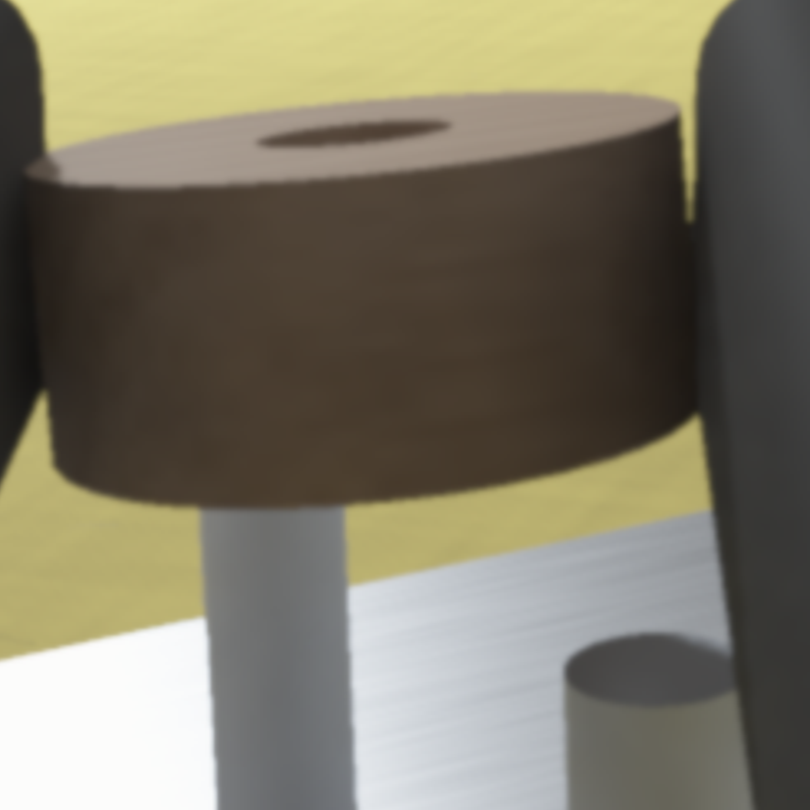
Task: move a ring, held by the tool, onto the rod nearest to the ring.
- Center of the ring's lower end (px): [380, 429]
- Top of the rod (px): [657, 668]
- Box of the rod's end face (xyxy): [563, 632, 751, 707]
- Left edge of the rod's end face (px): [562, 672]
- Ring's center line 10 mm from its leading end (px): [360, 209]
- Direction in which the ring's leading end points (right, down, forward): [0.08, 0.99, 0.09]
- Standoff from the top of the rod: 9 mm
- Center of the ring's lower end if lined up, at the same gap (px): [652, 479]
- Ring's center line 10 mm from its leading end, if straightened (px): [371, 213]
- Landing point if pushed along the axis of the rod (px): [388, 609]
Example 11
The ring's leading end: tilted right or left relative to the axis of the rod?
Right
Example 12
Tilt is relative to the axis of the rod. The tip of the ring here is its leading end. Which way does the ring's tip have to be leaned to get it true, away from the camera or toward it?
Away
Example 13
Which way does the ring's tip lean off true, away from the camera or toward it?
Toward
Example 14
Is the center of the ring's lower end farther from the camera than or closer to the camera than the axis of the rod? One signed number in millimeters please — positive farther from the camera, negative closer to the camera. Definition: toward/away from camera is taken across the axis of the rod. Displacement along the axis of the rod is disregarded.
+8
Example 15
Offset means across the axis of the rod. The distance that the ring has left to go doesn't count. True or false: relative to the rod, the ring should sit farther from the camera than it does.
False
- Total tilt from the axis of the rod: 7°
